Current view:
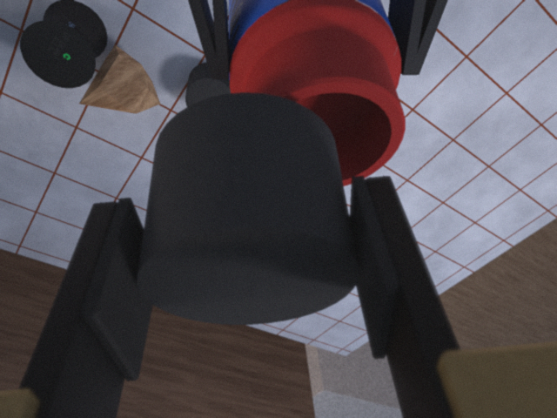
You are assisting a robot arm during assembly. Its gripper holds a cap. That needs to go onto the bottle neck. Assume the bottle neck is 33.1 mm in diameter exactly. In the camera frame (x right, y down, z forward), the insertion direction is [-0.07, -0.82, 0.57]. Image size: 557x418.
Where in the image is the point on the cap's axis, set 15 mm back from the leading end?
[249, 222]
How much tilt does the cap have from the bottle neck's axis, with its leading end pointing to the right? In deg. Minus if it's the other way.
0.4
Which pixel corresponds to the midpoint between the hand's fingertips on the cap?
[247, 225]
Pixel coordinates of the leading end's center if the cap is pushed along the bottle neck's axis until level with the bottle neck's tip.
[247, 155]
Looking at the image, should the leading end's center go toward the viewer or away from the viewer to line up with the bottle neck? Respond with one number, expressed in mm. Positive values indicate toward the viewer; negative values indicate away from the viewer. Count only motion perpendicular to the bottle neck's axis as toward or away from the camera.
0.8
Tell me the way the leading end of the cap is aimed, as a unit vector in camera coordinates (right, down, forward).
[-0.06, -0.82, 0.57]
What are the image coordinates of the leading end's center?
[247, 162]
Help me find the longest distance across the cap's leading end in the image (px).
181 px
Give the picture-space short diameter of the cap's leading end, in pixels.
121 px
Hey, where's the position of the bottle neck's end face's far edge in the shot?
[325, 190]
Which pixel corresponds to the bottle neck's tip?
[326, 144]
